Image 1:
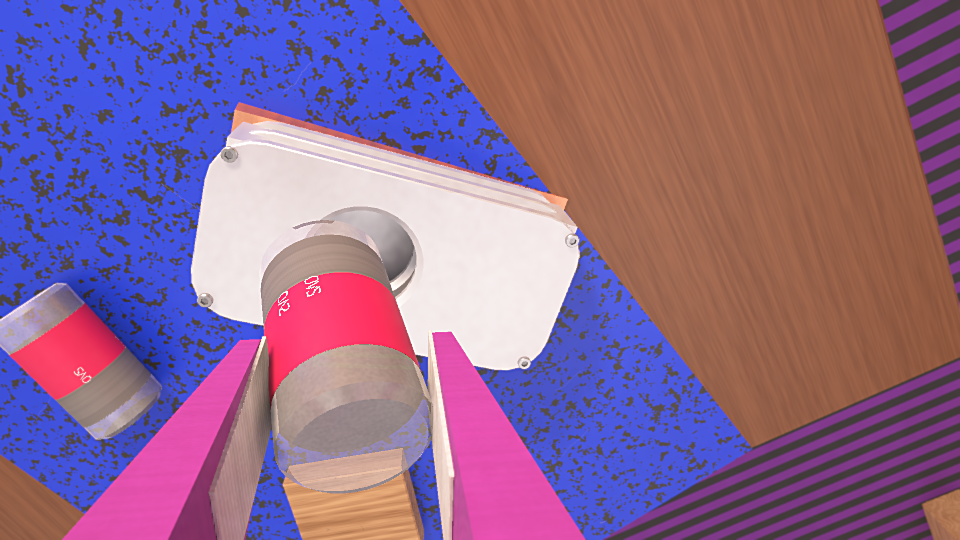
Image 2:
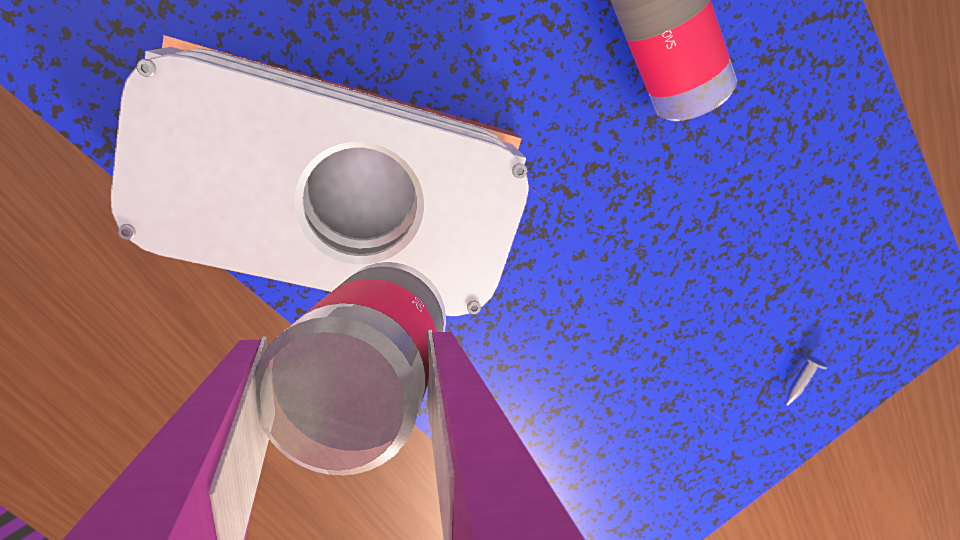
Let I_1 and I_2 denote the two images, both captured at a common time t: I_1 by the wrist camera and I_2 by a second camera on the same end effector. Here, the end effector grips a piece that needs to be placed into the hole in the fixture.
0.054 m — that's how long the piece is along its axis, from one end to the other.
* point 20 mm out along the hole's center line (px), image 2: [358, 227]
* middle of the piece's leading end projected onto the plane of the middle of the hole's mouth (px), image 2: [388, 258]
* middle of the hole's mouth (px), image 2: [360, 205]
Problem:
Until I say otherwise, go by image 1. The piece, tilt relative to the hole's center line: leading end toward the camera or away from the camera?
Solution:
toward
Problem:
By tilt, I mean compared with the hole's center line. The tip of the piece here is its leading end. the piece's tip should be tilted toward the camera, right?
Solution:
no
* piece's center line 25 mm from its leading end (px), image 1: [336, 335]
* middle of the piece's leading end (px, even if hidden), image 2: [391, 315]
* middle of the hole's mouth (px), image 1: [362, 264]
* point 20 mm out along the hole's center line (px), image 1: [360, 293]
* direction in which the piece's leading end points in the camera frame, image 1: [-0.31, -0.57, 0.76]
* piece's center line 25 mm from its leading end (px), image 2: [369, 346]
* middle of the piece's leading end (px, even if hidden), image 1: [321, 266]
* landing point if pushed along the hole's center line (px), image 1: [332, 212]
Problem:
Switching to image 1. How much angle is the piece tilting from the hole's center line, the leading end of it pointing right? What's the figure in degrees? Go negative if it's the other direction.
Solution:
-13
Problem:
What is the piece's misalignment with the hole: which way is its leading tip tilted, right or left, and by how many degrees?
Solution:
Left, 13 degrees
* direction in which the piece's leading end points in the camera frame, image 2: [0.05, -0.18, 0.98]
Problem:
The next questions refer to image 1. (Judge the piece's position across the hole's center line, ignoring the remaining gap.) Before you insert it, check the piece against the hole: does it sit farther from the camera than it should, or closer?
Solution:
Closer
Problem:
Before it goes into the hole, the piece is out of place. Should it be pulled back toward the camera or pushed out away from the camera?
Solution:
Pushed out
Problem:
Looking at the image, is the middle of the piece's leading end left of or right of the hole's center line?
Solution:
left
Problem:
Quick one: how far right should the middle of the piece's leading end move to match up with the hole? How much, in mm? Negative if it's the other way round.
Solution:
11
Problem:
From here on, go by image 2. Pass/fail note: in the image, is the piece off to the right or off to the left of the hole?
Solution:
Off to the right
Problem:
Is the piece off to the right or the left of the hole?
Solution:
It's off to the right.
